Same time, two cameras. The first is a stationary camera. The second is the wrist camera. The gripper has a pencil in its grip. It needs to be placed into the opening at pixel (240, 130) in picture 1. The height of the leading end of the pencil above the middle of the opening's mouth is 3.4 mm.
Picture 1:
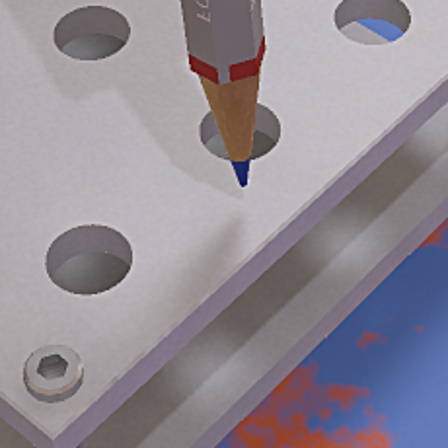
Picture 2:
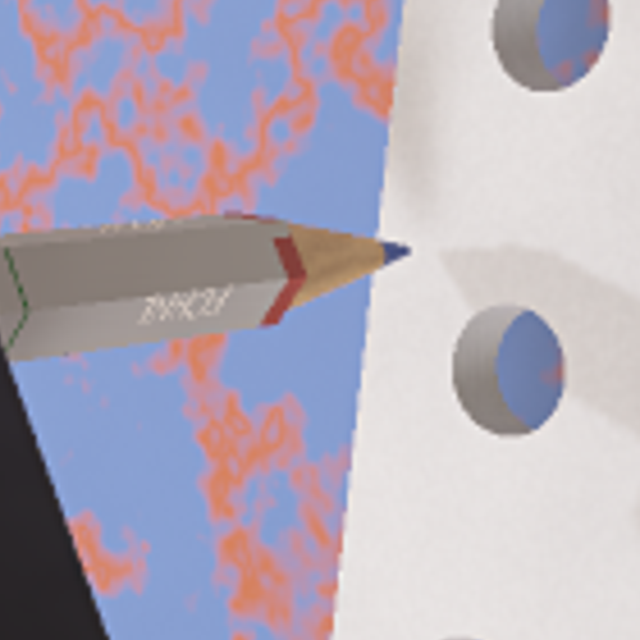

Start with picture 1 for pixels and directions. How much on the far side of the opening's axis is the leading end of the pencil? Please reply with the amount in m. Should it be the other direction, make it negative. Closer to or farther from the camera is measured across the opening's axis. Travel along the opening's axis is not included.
-0.0117
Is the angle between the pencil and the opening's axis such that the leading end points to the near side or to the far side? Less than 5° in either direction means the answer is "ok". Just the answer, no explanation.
Near side
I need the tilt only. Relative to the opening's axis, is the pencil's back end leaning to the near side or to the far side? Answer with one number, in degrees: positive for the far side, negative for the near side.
7
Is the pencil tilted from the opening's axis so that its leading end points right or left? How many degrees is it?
Right, 4°
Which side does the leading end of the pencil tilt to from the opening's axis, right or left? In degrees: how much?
Right, 4°
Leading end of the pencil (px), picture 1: (243, 184)
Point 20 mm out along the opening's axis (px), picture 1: (236, 18)
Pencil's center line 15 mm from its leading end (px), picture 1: (231, 89)
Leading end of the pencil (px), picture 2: (405, 250)
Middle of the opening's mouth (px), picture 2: (507, 370)
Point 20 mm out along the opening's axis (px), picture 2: (326, 378)
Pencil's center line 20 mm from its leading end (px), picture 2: (250, 269)
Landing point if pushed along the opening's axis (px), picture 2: (434, 250)
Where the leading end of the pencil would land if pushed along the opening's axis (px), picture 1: (243, 201)
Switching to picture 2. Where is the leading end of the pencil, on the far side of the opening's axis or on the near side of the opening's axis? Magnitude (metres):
Far side, 0.0066 m
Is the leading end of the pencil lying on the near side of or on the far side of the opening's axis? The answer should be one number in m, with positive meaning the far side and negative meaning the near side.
0.0066
